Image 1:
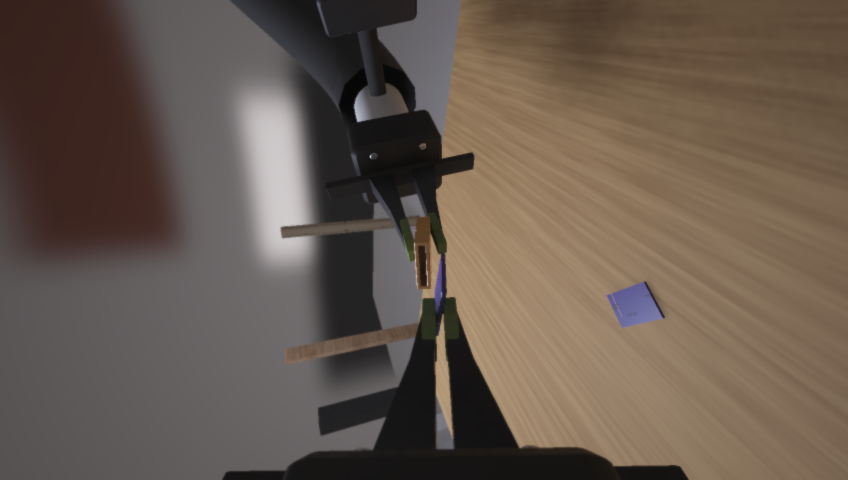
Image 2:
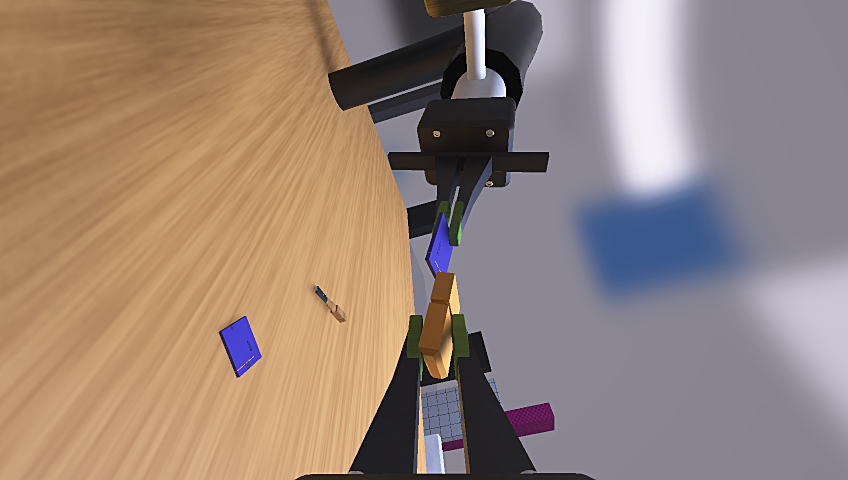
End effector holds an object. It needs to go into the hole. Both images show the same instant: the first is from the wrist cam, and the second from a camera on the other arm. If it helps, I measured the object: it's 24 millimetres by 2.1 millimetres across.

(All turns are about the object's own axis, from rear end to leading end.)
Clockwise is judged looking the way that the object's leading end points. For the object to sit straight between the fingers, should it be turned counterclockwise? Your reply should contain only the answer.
Yes

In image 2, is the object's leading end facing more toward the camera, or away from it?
Toward

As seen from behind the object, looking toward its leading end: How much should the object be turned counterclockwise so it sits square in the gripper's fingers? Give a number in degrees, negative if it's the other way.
10
